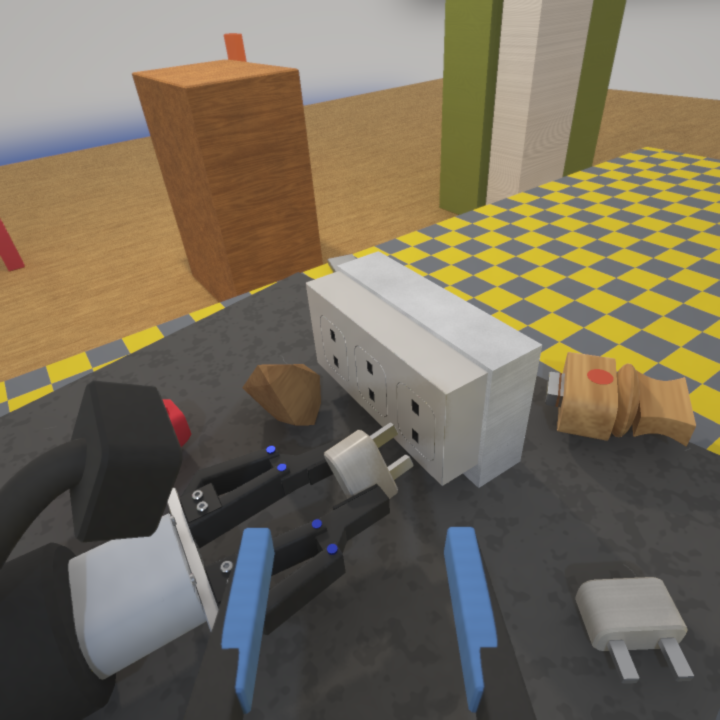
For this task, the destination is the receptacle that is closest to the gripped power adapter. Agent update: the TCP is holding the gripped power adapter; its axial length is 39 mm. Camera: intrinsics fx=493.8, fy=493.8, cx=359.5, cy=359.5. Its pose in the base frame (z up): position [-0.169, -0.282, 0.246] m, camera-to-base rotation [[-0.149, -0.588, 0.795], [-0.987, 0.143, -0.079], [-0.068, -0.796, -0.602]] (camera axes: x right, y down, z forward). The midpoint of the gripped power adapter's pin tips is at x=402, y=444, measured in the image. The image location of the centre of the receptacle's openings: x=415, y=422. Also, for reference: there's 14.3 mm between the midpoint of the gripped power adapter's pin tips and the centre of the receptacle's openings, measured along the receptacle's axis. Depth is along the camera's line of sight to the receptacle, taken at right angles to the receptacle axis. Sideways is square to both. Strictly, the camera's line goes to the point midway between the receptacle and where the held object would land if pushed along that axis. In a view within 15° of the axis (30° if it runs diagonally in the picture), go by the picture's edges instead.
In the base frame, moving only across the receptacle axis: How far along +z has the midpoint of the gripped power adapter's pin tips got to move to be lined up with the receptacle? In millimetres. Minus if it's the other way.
2
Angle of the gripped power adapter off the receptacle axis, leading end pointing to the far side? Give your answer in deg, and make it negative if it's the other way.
-9
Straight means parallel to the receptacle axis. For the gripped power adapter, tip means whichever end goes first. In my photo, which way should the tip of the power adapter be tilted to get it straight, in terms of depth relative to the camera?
Away from the camera
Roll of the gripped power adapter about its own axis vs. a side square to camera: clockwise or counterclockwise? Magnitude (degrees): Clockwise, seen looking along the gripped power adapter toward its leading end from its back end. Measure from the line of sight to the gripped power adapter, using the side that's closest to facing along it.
33° clockwise
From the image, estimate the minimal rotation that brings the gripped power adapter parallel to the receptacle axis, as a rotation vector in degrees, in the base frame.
[9, 4, 1]
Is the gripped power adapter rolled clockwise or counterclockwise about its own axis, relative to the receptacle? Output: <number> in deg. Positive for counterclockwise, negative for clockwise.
22
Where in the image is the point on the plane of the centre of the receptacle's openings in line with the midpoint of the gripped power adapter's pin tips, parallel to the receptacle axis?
x=423, y=432
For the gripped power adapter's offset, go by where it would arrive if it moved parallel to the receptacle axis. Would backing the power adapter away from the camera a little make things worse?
No
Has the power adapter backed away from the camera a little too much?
No
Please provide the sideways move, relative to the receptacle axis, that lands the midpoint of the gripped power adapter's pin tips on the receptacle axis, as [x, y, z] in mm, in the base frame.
[6.7, 3.0, 2.3]
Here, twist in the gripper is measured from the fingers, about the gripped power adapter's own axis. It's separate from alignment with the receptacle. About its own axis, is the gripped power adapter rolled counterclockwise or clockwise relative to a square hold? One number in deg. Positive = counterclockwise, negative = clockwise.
22
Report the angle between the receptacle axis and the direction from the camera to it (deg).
64
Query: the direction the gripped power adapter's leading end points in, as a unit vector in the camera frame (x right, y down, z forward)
[0.82, -0.51, 0.28]
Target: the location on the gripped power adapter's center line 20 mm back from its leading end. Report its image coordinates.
x=372, y=464
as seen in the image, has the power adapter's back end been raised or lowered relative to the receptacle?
it's been lowered.
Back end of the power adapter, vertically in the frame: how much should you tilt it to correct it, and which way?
6°, up
